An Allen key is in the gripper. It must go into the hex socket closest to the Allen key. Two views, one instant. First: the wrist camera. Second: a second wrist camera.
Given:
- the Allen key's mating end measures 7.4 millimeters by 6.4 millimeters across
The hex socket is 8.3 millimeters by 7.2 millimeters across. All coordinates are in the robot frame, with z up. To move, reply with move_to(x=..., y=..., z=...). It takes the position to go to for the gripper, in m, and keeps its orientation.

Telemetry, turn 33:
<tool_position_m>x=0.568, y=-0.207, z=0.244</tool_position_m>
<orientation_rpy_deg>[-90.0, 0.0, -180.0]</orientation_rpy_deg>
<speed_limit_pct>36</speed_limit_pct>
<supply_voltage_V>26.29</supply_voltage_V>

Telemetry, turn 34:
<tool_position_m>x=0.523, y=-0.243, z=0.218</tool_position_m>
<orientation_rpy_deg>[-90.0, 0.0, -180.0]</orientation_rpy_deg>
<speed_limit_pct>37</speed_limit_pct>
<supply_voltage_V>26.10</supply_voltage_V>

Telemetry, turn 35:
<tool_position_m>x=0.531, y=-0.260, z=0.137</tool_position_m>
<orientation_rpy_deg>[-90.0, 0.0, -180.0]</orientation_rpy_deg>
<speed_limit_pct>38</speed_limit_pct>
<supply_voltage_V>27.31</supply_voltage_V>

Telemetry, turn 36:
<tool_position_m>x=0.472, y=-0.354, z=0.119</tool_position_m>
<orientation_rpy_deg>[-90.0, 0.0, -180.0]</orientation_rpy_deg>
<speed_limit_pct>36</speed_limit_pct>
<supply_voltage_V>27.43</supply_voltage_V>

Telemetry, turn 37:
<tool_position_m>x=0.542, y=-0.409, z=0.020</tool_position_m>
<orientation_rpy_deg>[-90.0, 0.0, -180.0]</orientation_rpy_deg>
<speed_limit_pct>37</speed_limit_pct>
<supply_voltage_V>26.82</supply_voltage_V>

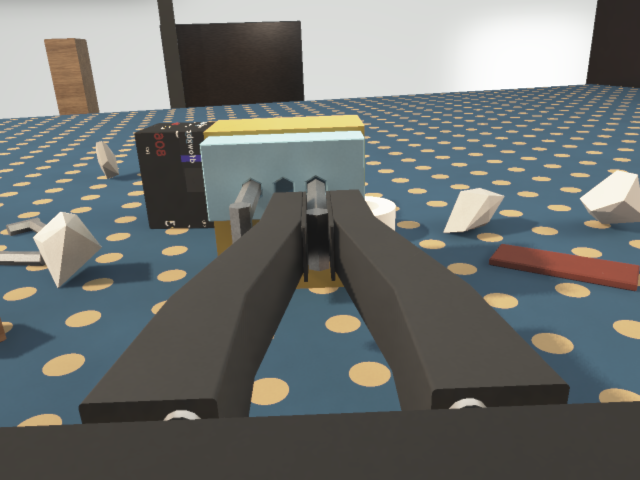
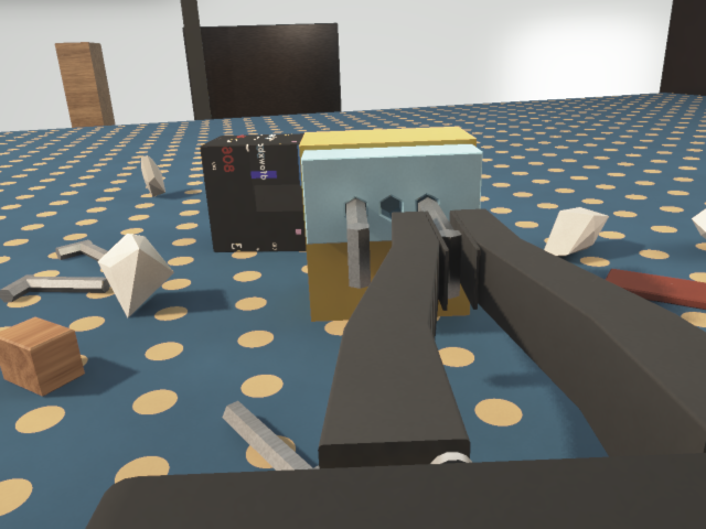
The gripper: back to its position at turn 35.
move_to(x=0.531, y=-0.260, z=0.137)
